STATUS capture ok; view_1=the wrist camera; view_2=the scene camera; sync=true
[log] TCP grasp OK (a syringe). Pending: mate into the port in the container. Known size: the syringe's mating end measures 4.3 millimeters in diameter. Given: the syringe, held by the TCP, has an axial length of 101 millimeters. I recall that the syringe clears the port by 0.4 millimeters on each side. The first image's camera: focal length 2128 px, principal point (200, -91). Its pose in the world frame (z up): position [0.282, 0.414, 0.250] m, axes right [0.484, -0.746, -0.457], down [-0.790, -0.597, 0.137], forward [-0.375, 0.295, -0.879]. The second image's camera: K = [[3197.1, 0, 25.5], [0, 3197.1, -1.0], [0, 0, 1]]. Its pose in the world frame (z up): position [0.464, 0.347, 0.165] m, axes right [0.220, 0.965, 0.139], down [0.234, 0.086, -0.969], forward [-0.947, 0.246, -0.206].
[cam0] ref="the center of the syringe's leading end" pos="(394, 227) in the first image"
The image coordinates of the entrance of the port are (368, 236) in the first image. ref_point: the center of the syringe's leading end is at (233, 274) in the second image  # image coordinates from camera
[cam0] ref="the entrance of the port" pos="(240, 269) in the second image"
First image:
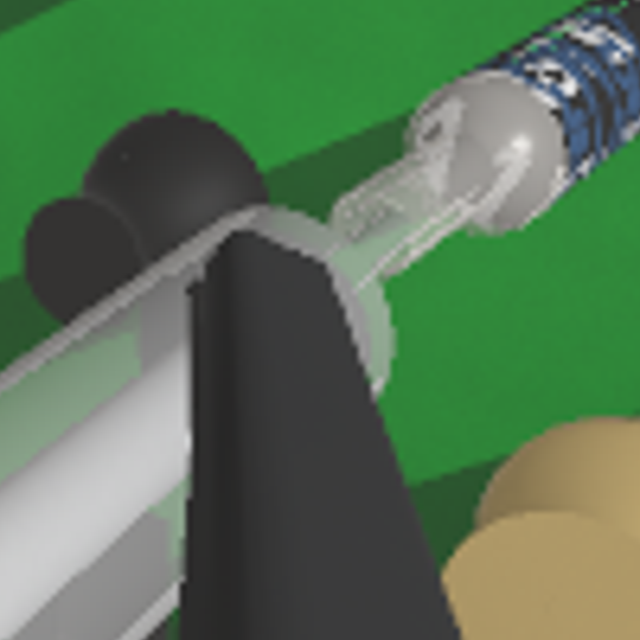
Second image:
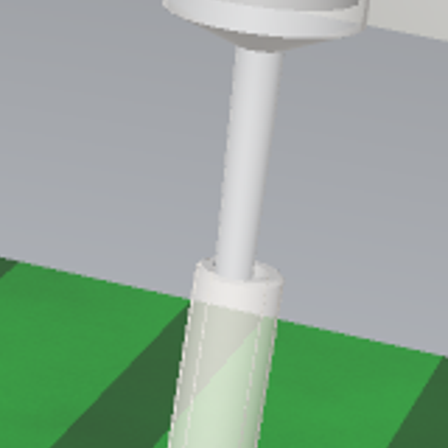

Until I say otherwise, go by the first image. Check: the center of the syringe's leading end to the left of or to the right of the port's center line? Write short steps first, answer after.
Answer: Tip at (394, 227), port at (368, 236)
Gap along the axis ≈ 0.2 mm
Pushed straight in, it lands at (395, 226)
Its miss has a component of 27.3 px to the right
Scale that way ≈ 10.7 px/mm
Offset = 27.3 / 10.7 = 2.6 mm
So: Right
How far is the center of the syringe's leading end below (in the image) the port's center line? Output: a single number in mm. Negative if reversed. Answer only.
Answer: -1.2
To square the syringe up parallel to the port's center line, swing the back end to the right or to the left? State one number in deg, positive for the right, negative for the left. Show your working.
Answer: Tip at (394, 227)
50 mm back along its center line: (126, 454)
If it were straight, that would be at (111, 428)
The difference has a component of 14.9 px to the right
At about 13.38 px/mm, that's 14.9 / 13.38 = 1.1 mm
Its back end leans asin(1.1 / 50) = 1° that way, so its tip points to the left
So: -1
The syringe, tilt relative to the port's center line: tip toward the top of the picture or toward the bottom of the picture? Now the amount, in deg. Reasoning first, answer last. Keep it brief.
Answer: Tip at (394, 227)
50 mm back along its center line: (126, 454)
If it were straight, that would be at (111, 428)
The difference has a component of 23.2 px toward the bottom of the picture
At about 14.26 px/mm, that's 23.2 / 14.26 = 1.6 mm
Its back end leans asin(1.6 / 50) = 2° that way, so its tip points toward the top of the picture
So: Up, 2 degrees
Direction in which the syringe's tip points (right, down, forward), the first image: [0.44, -0.17, 0.88]
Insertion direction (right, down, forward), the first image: [0.46, -0.14, 0.88]
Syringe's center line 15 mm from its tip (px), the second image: (252, 114)
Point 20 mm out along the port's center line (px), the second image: (274, 59)
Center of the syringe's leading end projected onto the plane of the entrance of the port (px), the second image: (233, 276)
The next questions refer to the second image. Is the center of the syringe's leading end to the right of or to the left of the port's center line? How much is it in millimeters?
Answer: Left, 0.6 mm
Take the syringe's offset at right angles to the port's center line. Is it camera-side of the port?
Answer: Yes.
